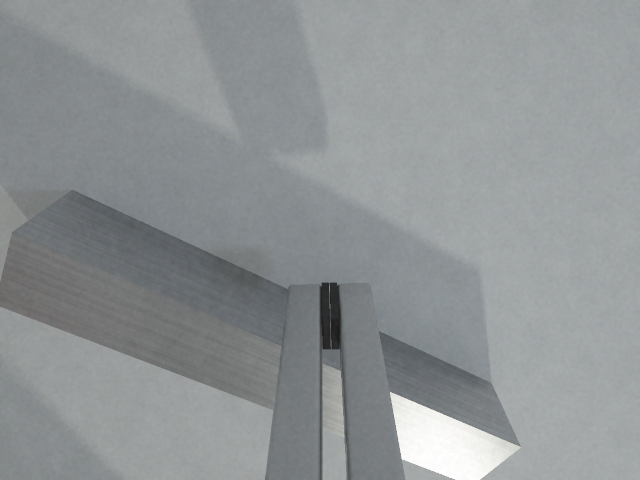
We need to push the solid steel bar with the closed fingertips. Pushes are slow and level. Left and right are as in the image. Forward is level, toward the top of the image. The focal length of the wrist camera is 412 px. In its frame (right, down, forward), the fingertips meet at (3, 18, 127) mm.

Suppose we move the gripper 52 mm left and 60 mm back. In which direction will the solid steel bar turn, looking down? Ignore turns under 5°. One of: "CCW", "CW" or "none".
CCW
